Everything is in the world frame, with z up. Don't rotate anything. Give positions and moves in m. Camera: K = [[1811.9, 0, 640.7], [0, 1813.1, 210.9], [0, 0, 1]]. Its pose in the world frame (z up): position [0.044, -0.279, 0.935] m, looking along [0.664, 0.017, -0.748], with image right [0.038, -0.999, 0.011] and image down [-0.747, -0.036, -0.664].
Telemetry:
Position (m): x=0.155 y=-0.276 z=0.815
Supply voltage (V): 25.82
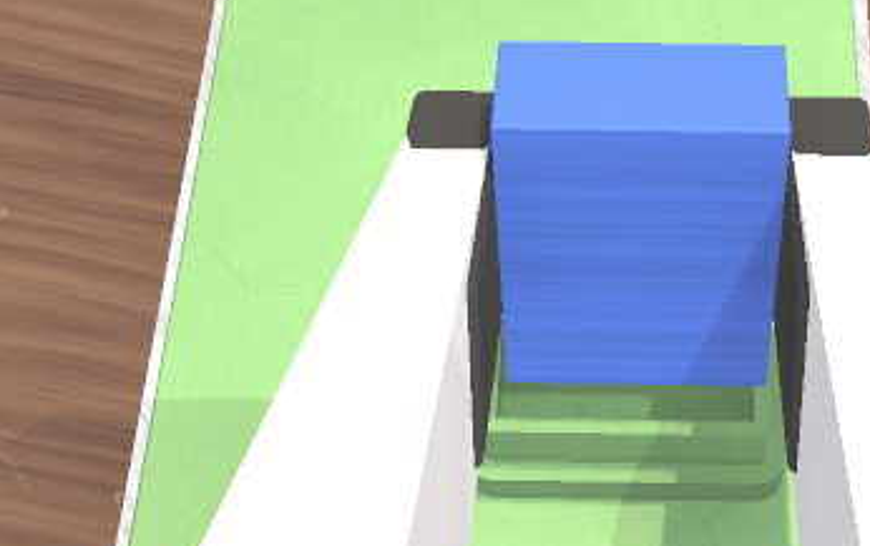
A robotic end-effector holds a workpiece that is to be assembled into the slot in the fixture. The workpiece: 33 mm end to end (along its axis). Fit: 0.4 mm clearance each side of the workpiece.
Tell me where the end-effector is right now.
x=0.155 y=-0.276 z=0.815
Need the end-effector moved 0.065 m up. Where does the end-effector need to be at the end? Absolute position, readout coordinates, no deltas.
x=0.155 y=-0.276 z=0.880
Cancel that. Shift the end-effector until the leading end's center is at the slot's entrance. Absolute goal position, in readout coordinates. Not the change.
x=0.156 y=-0.275 z=0.810
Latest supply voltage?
25.82 V
